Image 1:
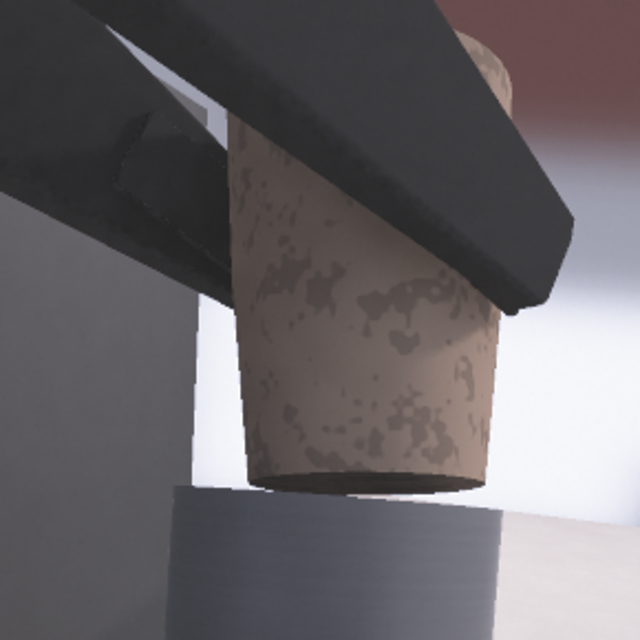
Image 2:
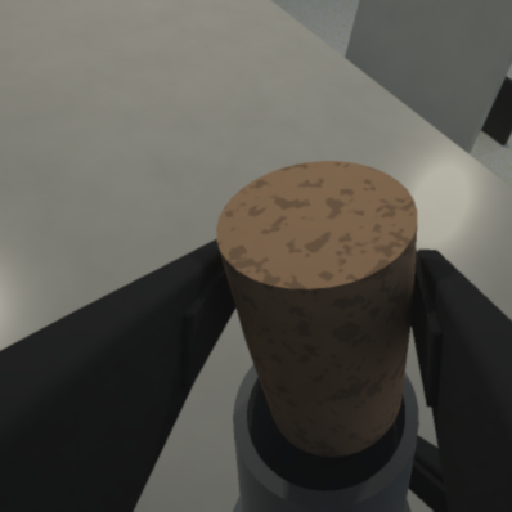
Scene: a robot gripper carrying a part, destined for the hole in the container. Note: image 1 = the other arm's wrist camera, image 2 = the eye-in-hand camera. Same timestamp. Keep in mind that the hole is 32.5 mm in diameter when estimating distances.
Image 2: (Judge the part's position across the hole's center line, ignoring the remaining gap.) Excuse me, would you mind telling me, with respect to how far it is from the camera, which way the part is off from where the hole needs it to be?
Too far from the camera

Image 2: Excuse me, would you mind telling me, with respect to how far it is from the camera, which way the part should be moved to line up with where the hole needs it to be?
Nearer the camera

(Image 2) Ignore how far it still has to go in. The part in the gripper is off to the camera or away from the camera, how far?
Away from the camera, 3 mm.

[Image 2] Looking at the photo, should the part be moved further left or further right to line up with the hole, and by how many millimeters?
Further left, 2 mm

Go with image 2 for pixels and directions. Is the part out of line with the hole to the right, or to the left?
right

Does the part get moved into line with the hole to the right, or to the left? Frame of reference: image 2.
left

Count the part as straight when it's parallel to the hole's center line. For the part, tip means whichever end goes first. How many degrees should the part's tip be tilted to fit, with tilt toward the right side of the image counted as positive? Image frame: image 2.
-6°

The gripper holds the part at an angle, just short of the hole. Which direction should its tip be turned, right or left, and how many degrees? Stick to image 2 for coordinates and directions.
Left, 6 degrees
